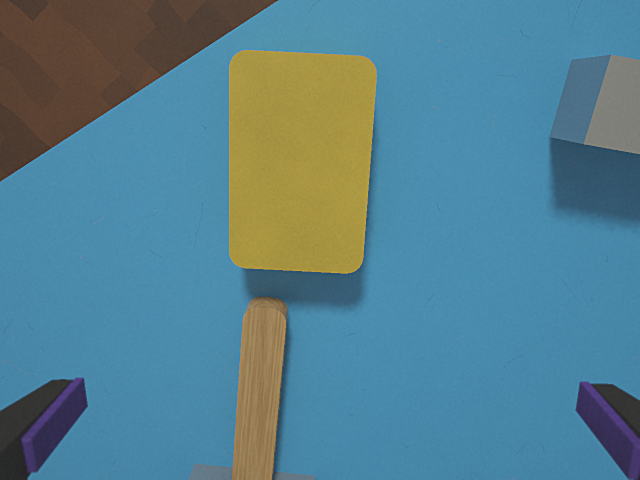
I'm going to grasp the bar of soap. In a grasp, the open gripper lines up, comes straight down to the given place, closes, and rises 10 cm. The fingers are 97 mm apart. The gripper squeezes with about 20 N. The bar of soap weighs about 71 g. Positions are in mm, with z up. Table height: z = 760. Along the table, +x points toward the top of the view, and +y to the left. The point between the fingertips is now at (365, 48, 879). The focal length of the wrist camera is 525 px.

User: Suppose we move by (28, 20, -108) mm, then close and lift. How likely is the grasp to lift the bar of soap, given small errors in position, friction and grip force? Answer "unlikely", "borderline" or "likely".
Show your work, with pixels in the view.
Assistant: Open fingertips: (150, 172) and (404, 172)
Their height above the table: 11 mm
Way in: clear.
The fingers overlap it by 12 mm from their tips.
Width at the pads: 50 mm
Once gripped, the pads press on it head-on.
Weight: about 71 g
Center of mass: (300, 163), 4 mm horizontally from the middle of where it's gripped
The pads can hold that.
Answer: likely

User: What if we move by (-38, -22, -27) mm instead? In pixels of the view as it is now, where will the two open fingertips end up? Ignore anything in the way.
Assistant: (230, 462) and (594, 466)

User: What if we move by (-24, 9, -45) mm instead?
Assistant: (133, 379) and (463, 382)
